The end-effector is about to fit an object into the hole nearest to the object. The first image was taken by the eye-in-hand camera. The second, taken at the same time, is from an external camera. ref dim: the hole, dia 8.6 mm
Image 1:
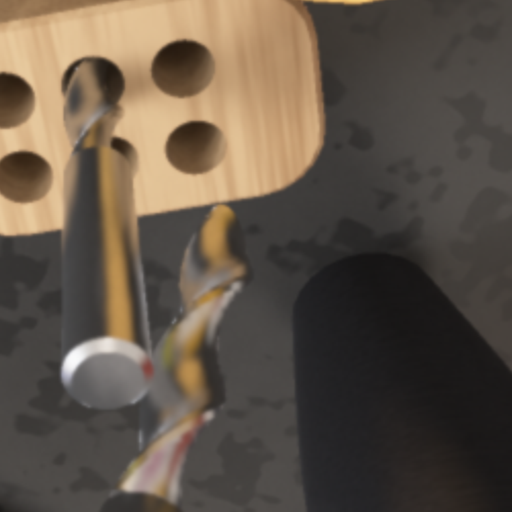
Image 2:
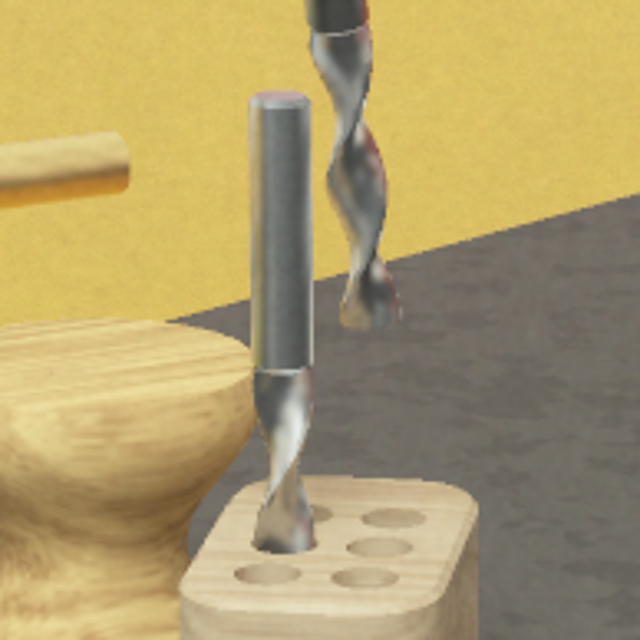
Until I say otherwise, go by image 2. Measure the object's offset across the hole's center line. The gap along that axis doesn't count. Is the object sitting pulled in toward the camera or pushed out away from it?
Pushed out away from the camera, 1.7 mm.
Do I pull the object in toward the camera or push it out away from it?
Pull it in toward the camera, 1.7 mm.
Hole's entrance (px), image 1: [195, 147]
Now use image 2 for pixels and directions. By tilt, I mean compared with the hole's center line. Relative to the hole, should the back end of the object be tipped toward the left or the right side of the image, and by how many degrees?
Toward the right side, 5 degrees
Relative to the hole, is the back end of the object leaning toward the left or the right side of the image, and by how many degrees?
Toward the left side, 5 degrees
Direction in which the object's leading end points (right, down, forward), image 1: [0.28, -0.44, 0.85]
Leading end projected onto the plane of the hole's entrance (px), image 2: [371, 514]
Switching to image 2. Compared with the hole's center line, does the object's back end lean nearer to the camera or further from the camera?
Nearer
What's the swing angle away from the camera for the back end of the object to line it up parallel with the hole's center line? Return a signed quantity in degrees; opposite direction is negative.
15
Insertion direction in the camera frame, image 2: [-0.03, 0.95, 0.30]
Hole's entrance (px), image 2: [393, 518]
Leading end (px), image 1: [228, 233]
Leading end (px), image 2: [370, 320]
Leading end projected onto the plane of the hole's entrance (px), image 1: [202, 127]
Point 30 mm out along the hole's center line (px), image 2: [393, 296]
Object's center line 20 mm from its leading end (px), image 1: [198, 342]
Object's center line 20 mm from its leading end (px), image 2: [356, 185]
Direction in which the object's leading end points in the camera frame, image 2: [0.03, 0.83, 0.55]
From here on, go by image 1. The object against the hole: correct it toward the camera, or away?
away
